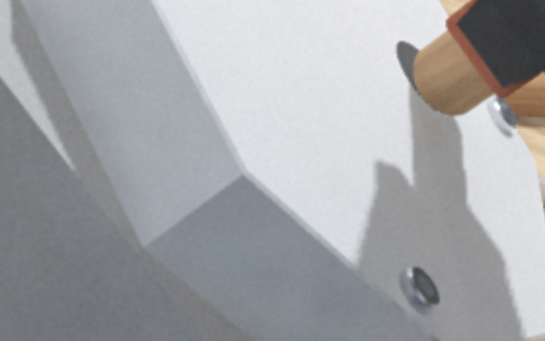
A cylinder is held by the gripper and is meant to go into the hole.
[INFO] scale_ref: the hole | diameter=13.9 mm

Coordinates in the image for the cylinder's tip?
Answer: (446, 79)
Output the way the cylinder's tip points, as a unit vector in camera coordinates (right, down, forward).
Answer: [-0.49, 0.49, 0.72]
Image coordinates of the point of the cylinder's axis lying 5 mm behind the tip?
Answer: (463, 66)
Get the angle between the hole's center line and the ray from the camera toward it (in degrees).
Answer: 71
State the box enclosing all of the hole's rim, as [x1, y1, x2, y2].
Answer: [396, 40, 453, 116]
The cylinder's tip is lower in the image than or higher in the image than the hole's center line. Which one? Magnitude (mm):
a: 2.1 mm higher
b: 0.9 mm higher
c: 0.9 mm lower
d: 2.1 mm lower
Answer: d
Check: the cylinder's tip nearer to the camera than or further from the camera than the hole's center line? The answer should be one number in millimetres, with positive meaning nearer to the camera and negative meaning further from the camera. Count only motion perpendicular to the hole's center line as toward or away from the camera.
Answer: 1.4
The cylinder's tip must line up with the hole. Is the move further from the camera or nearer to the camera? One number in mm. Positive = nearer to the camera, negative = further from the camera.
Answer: -1.4
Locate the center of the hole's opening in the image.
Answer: (424, 78)
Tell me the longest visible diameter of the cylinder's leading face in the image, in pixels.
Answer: 78
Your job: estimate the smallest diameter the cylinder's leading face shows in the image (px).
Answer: 60
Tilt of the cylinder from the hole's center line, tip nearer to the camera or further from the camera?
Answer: Further
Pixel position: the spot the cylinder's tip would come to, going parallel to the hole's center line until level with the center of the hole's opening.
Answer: (430, 91)
